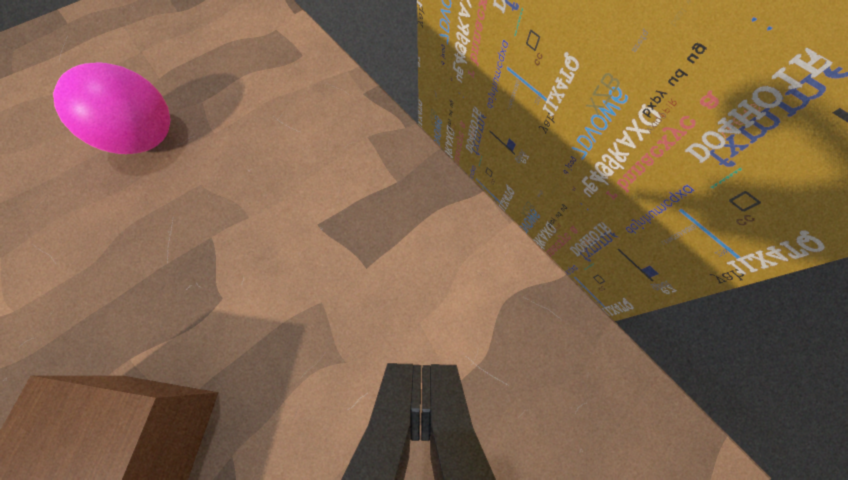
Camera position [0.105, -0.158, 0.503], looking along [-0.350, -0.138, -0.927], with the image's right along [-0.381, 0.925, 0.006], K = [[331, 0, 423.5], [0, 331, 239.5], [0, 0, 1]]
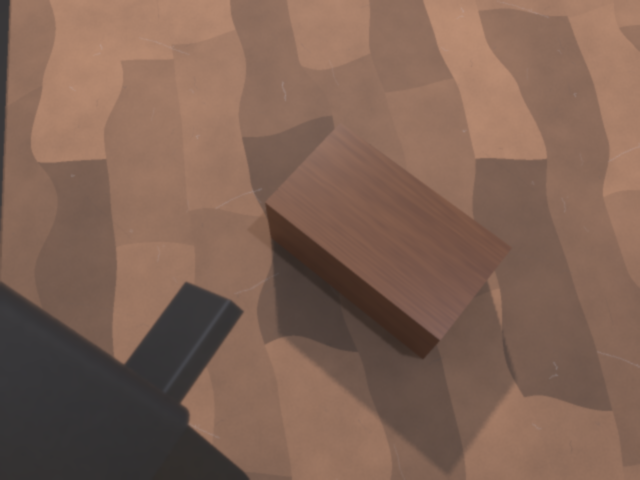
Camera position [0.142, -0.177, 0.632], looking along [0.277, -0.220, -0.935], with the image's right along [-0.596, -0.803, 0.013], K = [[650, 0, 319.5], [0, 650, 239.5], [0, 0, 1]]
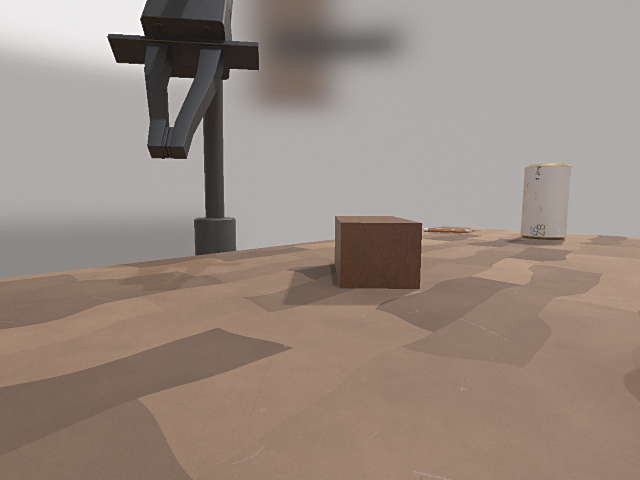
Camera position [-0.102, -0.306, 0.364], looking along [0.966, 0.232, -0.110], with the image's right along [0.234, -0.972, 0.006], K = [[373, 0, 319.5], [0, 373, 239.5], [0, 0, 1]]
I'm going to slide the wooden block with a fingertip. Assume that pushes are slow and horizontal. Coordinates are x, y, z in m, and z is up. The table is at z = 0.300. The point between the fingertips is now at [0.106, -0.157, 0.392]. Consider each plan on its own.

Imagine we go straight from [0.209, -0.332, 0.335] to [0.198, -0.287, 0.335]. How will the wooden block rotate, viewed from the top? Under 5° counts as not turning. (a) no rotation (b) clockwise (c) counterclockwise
b

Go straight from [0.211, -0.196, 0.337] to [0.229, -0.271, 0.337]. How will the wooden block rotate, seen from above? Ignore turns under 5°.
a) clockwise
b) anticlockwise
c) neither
a

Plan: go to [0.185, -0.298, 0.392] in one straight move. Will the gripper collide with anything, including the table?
No

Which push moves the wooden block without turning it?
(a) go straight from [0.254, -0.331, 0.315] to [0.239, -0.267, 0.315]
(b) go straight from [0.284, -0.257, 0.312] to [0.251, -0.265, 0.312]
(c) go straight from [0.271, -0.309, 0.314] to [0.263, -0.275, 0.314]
(b)

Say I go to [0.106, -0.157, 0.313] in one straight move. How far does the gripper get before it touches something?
All the way
